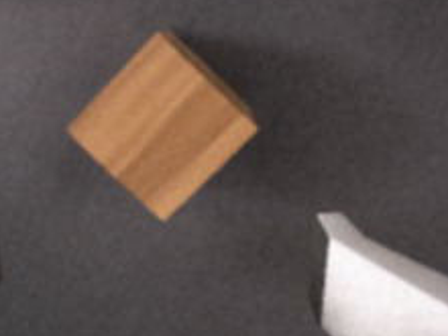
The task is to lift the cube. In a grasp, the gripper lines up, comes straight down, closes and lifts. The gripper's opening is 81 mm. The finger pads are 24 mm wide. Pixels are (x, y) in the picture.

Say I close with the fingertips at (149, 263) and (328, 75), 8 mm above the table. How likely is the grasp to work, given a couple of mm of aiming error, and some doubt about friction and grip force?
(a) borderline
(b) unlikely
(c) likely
a
